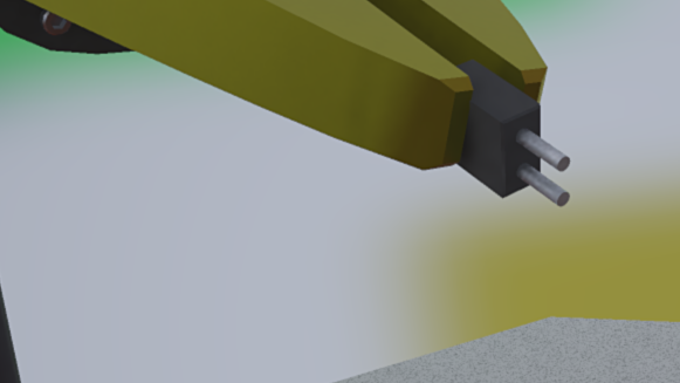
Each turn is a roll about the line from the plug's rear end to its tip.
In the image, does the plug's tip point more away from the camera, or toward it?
toward
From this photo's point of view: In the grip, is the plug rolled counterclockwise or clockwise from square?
counterclockwise
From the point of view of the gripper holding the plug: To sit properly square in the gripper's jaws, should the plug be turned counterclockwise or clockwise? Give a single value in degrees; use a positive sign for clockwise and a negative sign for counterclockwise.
-16
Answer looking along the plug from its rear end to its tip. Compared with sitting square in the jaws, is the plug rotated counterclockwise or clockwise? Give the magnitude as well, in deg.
clockwise, 16°
